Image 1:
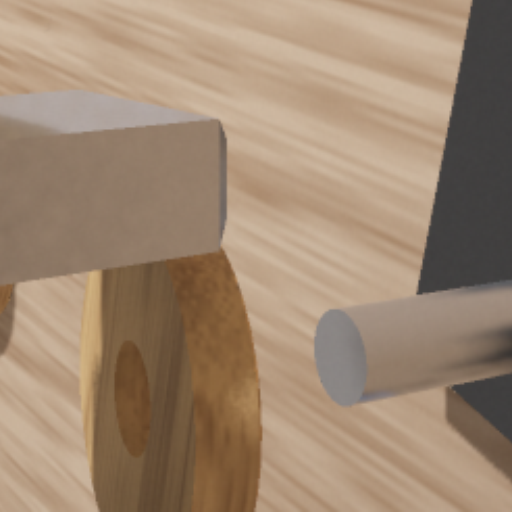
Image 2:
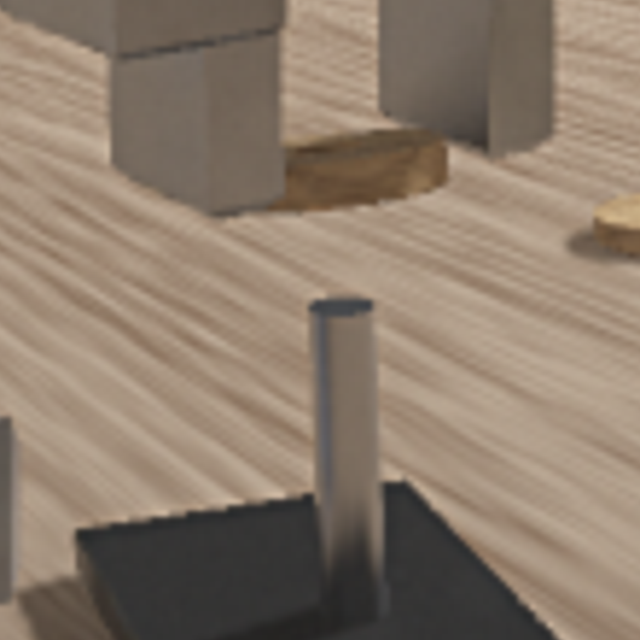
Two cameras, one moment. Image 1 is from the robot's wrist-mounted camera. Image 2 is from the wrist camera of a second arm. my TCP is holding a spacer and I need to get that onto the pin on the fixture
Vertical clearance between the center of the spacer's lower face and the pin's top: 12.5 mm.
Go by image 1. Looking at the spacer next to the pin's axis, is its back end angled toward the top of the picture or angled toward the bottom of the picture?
Up
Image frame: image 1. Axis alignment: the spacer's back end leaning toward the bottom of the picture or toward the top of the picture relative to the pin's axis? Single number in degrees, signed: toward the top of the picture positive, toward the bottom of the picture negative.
3
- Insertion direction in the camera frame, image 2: [0.06, 0.97, 0.25]
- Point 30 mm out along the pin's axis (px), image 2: (330, 30)
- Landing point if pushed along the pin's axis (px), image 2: (333, 306)
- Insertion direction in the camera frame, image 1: [0.84, 0.01, 0.55]
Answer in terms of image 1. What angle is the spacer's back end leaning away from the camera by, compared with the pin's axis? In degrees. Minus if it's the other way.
7
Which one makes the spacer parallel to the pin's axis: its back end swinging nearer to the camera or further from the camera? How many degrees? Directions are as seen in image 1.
Nearer, 7 degrees
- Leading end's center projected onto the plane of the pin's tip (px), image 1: (335, 364)
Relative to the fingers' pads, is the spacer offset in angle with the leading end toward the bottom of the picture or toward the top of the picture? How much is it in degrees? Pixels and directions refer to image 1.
Down, 1 degree
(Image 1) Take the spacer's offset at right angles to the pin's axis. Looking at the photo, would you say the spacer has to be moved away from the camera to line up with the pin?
No
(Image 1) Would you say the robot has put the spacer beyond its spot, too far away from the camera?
Yes
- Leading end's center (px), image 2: (328, 193)
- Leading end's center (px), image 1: (194, 390)
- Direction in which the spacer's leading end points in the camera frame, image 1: [0.90, 0.02, 0.43]
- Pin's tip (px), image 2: (341, 306)
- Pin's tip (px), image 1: (339, 357)
